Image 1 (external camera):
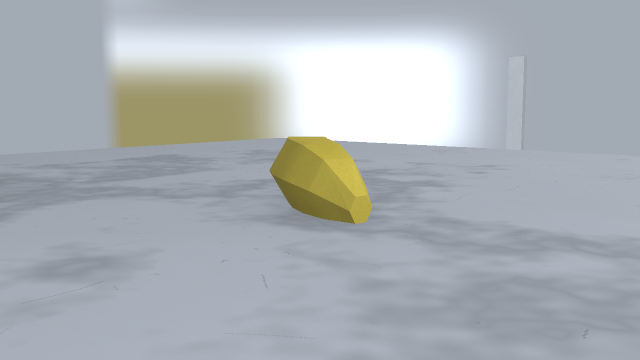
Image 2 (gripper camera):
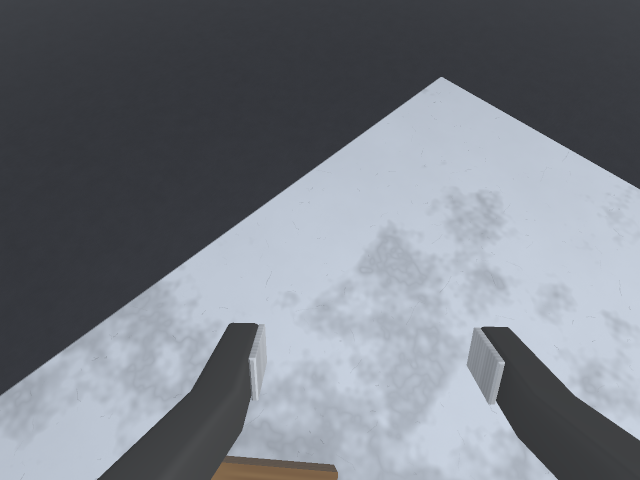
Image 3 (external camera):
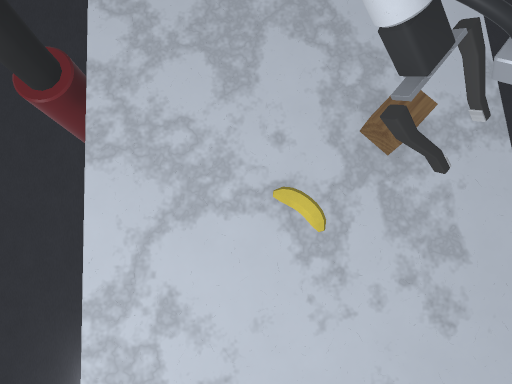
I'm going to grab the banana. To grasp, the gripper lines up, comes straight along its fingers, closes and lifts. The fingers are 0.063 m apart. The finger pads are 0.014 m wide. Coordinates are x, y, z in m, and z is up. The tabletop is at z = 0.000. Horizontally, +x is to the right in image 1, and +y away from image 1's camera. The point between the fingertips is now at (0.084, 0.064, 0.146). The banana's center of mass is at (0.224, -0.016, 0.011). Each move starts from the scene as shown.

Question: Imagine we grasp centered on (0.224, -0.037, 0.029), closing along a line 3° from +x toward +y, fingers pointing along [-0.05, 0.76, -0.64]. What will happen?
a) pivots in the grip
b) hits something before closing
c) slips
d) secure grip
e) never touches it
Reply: e

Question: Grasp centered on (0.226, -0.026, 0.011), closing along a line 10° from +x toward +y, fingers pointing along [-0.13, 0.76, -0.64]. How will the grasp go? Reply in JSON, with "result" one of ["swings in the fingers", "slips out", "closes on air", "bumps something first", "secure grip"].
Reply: {"result": "secure grip"}

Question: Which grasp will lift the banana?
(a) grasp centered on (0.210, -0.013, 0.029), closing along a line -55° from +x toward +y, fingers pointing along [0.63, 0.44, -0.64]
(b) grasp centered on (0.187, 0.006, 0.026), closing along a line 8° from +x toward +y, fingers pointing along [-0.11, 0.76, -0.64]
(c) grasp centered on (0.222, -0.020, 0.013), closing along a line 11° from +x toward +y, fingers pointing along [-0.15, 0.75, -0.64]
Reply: (c)
